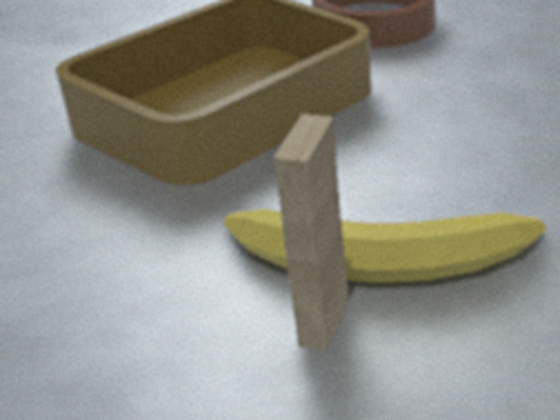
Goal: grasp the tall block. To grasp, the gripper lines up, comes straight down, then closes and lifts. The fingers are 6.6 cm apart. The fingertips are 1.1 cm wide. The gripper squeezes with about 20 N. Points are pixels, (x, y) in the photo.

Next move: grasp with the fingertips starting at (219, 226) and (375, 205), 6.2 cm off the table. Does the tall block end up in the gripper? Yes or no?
Yes
